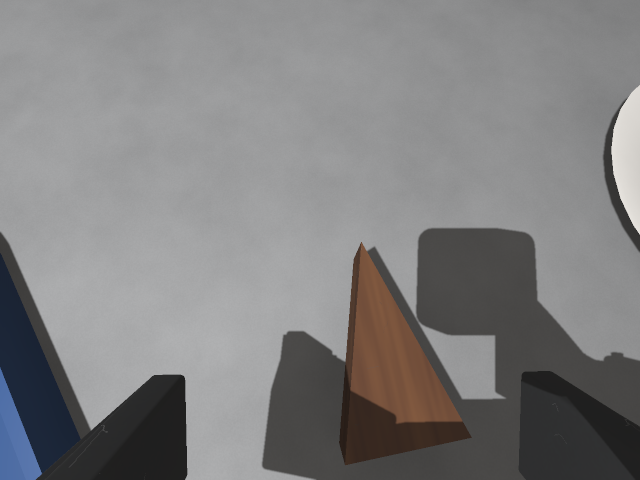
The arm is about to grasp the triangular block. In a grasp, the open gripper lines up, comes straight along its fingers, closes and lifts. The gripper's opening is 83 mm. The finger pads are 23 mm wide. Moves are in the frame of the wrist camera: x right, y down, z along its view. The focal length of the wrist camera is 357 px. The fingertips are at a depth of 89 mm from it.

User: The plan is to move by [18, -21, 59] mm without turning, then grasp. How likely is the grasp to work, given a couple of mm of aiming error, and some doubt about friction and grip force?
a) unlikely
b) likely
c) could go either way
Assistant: c
